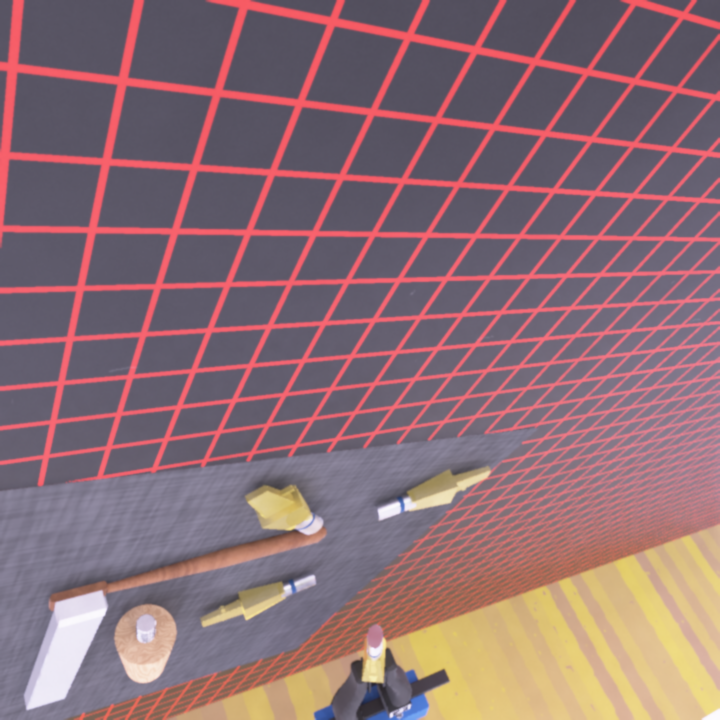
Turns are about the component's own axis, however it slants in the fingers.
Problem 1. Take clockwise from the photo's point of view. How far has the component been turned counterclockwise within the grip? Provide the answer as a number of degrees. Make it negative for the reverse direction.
-27
